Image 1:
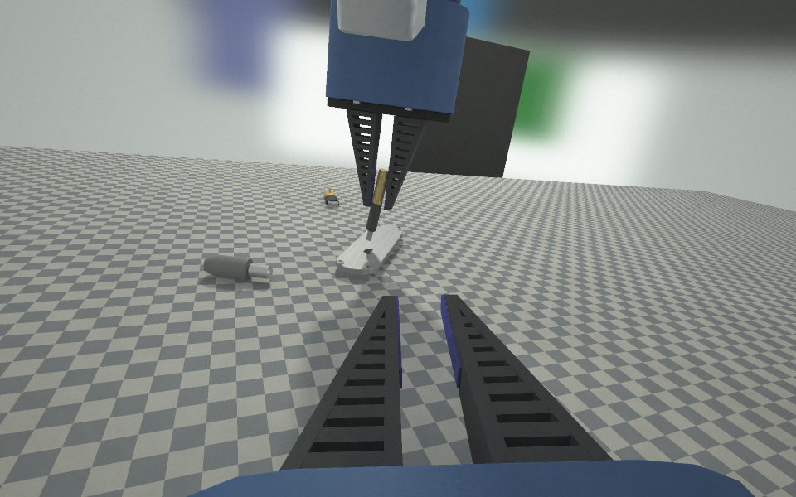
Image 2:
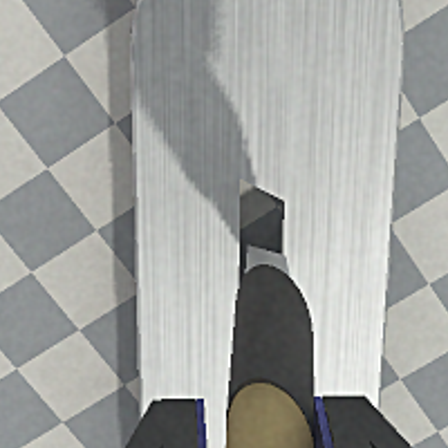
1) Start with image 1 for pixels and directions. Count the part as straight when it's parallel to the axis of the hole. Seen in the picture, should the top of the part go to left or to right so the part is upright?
left

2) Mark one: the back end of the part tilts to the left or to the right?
right

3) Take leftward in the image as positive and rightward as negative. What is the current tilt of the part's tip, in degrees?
6.5°

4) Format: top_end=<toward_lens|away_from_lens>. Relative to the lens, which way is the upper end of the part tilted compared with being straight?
top_end=away_from_lens

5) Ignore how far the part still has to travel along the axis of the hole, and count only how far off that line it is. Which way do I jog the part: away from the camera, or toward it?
toward

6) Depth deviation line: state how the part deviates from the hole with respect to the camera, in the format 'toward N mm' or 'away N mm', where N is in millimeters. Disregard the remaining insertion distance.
away 3 mm
